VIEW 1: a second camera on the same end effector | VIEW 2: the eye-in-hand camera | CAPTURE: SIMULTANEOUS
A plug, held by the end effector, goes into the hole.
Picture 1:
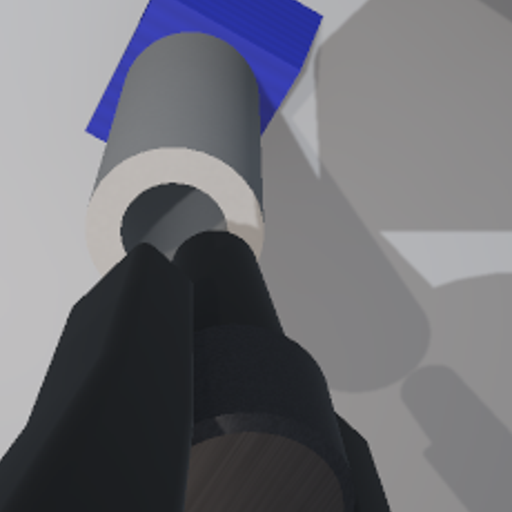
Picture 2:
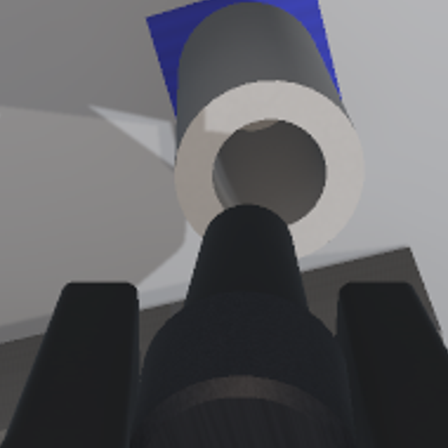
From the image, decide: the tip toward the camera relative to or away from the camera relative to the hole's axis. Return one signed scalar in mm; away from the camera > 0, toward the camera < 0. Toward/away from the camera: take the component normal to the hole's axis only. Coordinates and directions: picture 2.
3.4
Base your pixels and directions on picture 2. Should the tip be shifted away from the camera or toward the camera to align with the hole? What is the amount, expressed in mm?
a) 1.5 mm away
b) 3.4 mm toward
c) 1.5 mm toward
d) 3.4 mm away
b
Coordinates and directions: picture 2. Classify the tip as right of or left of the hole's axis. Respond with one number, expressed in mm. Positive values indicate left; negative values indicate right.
3.4
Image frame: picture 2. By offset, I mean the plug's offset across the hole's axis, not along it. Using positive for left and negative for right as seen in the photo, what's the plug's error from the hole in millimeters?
+3.4 mm
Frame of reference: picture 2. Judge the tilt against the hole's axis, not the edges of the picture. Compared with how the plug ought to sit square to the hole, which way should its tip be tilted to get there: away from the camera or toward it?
Away from the camera
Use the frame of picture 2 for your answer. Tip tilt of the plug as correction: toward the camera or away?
As correction, the tip should be tilted 3° away from the camera.
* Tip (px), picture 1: (213, 270)
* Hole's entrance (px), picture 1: (174, 233)
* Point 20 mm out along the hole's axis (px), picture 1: (163, 318)
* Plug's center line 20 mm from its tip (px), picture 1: (226, 368)
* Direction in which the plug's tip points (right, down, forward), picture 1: [-0.03, -0.54, 0.84]
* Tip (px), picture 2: (247, 246)
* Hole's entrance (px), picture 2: (269, 175)
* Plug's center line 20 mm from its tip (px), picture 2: (245, 342)
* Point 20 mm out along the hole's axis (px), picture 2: (282, 241)
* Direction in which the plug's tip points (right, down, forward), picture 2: [0.05, -0.49, 0.87]
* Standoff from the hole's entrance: 10.9 mm
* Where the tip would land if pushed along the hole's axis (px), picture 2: (243, 210)
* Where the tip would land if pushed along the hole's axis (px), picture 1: (216, 227)
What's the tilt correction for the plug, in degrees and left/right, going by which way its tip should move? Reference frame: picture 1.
4° right
